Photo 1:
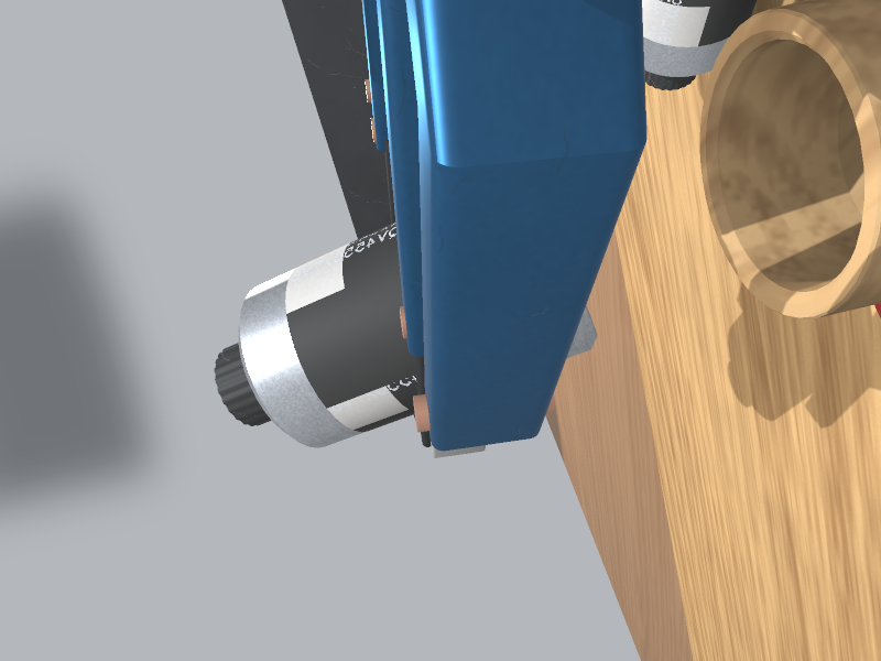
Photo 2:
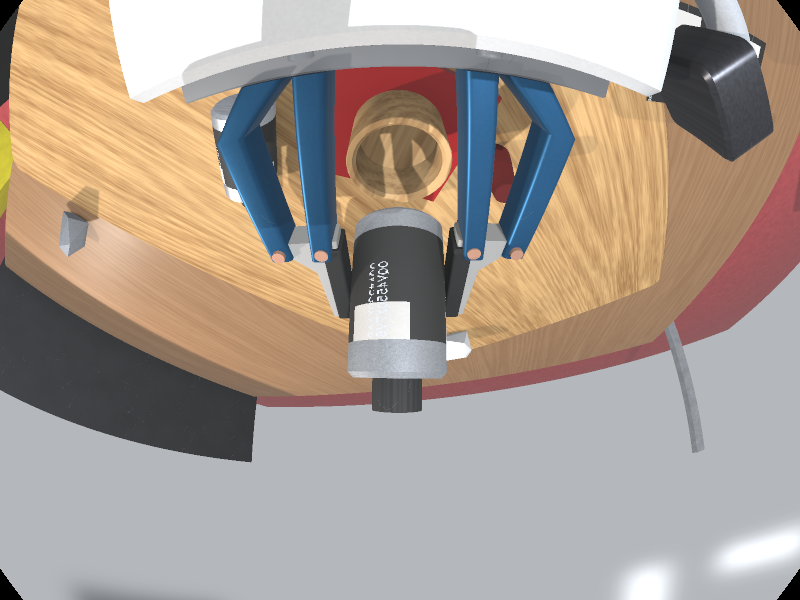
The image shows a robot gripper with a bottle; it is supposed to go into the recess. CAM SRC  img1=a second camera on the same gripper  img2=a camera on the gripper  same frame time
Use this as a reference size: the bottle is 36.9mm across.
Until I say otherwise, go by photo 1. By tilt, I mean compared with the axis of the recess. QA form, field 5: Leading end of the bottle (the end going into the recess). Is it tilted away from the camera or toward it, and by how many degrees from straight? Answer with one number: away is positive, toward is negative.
-12°
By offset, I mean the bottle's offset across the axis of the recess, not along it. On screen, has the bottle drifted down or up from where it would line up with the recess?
Down
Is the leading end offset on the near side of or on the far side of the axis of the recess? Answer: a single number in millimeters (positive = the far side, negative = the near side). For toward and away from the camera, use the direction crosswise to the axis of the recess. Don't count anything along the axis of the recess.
7
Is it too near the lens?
No
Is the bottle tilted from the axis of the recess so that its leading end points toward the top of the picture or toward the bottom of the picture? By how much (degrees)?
up, 9 degrees
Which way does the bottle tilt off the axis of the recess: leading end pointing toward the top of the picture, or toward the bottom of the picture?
up
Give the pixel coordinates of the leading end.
(565, 254)
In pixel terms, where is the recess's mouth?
(768, 174)
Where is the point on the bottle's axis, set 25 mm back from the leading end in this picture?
(445, 303)
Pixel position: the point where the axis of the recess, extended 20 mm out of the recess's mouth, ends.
(656, 202)
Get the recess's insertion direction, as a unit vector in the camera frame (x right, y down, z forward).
[0.97, -0.23, -0.03]
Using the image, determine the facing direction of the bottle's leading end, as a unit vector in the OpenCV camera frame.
[0.90, -0.36, -0.25]
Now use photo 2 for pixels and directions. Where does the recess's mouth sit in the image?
(399, 164)
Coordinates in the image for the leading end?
(398, 227)
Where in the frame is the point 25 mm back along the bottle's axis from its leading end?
(398, 283)
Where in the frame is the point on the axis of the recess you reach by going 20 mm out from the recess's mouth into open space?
(400, 189)
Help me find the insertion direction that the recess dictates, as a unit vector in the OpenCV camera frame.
[-0.02, -0.87, 0.50]
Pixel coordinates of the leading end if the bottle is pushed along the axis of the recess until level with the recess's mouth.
(397, 177)
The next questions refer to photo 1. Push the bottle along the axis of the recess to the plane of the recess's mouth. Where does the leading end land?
(754, 208)
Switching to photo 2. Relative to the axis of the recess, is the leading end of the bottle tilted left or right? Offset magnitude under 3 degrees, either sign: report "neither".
neither
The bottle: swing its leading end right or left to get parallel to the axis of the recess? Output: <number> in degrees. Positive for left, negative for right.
2
